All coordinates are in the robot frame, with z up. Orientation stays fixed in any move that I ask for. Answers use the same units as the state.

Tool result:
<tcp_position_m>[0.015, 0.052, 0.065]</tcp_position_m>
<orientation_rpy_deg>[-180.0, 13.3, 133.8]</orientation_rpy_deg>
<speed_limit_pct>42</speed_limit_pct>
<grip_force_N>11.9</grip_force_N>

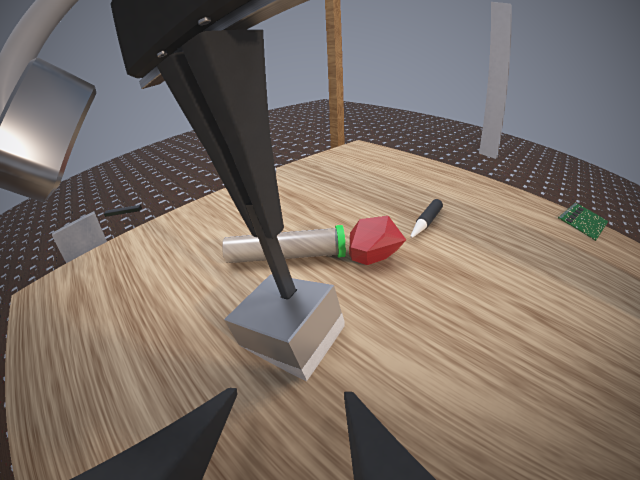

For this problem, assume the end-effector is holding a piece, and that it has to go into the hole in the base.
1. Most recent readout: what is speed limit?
42%

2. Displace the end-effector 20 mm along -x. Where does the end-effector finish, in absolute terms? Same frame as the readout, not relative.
[-0.005, 0.052, 0.065]
